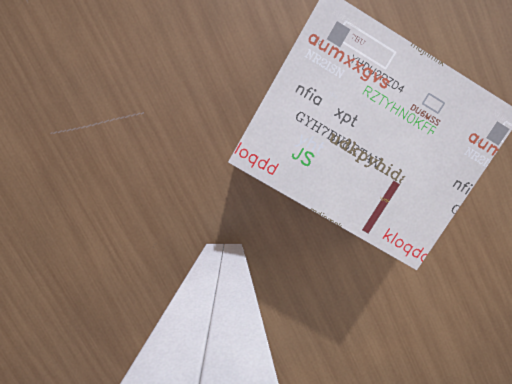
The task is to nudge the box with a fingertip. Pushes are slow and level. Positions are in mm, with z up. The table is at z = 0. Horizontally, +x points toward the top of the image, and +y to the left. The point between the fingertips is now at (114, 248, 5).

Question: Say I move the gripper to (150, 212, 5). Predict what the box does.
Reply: It slides along with almost no turn.
